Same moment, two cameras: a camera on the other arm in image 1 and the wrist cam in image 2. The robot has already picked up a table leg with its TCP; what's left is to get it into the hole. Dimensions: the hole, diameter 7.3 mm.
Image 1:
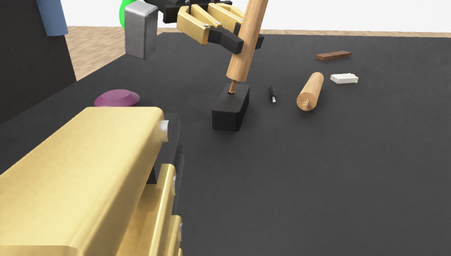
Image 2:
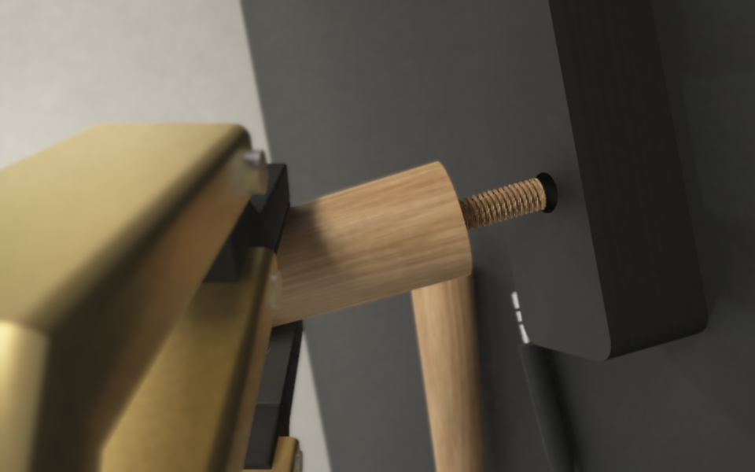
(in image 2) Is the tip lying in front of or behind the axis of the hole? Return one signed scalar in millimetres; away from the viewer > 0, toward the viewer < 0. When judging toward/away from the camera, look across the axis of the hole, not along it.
+0.4
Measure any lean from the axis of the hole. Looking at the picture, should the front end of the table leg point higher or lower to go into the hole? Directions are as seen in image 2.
lower
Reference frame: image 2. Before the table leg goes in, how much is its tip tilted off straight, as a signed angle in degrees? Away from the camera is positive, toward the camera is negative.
-14°
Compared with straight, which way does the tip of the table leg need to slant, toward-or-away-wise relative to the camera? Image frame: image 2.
Away from the camera
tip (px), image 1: x=231, y=92
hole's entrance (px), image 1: x=231, y=93
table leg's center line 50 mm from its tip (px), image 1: x=245, y=44
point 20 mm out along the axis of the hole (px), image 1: x=231, y=74
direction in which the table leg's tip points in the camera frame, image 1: [-0.26, 0.87, 0.42]
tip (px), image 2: x=539, y=193
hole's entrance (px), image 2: x=545, y=192
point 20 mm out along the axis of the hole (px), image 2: x=441, y=210
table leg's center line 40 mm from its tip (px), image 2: x=321, y=255
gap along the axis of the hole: 0.9 mm
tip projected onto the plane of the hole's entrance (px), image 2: x=543, y=192
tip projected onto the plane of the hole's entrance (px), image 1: x=231, y=93
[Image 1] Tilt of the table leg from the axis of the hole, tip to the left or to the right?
left
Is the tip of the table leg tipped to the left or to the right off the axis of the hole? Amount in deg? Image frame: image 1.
left, 15°
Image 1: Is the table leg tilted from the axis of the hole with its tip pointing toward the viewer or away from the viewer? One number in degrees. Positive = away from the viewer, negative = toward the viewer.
-3
